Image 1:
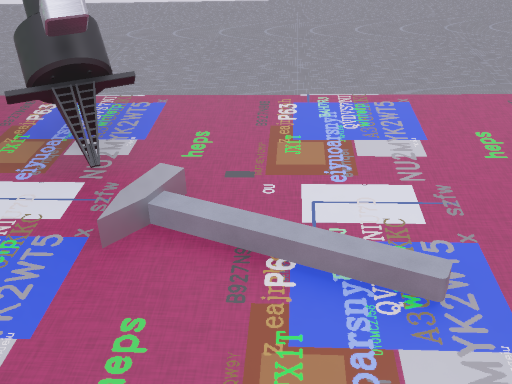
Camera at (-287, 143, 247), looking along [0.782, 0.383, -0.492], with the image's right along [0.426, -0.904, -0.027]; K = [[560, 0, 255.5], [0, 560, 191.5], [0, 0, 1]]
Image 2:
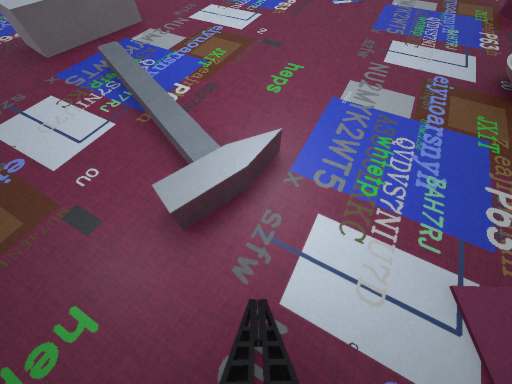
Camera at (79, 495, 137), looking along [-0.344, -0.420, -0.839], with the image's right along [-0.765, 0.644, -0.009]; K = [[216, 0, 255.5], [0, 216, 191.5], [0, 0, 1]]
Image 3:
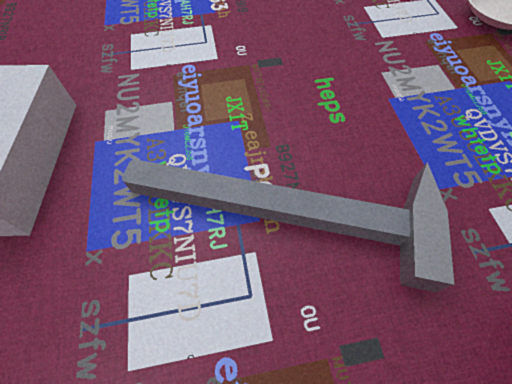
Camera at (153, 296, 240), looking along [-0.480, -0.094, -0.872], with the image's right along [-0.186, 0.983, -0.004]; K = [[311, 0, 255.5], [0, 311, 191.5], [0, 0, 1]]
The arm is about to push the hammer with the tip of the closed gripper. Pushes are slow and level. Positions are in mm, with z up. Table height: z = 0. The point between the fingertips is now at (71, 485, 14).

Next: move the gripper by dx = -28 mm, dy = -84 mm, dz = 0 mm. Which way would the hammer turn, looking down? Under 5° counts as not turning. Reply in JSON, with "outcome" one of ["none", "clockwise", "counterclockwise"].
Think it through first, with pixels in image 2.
The push goes from (257, 302) to (211, 174).
In image 2, it goes mostly up.
The center of mass is at (206, 163).
The push's line passes through the center of mass.
Pushing up, through the center of mass, slides it with almost no turn.
Answer: {"outcome": "none"}

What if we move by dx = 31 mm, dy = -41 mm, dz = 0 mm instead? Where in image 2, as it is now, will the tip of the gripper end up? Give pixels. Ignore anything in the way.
(165, 279)
